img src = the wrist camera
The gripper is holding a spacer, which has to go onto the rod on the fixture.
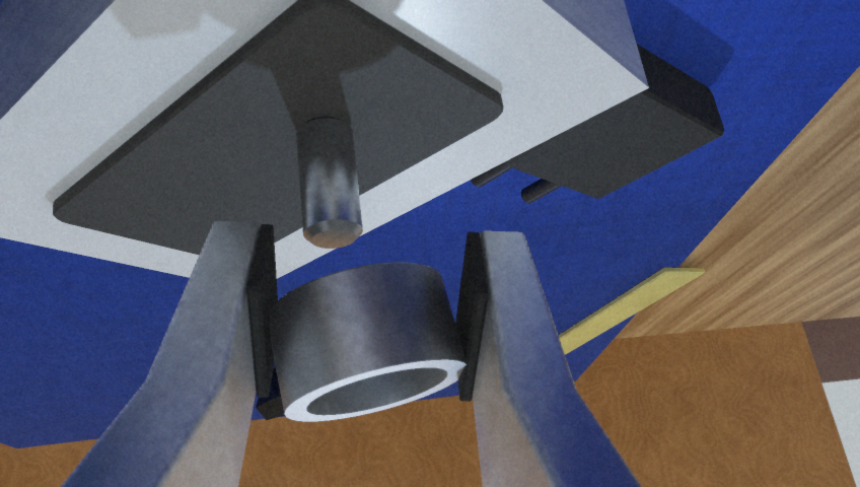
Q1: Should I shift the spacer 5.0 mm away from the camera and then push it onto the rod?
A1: Not yet. That move goes the wrong way. Swing the spacer's tail end 8° left, pivoting on its leading end. Move the spacer 5.0 mm towards the camera. Then guide it straight on.
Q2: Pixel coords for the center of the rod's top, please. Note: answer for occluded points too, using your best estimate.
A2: x=333, y=239
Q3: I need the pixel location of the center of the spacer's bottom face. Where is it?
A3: x=356, y=300
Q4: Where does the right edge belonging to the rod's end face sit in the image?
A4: x=356, y=237
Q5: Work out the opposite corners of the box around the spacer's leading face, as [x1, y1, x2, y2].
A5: [266, 261, 441, 333]
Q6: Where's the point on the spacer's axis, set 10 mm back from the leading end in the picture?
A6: x=371, y=363
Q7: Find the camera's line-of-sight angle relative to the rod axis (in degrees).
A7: 66
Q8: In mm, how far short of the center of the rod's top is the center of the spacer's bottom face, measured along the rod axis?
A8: 8.0 mm
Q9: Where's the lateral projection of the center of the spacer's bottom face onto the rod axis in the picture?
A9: x=338, y=290
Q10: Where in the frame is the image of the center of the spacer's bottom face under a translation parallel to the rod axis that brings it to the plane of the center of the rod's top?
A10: x=351, y=251
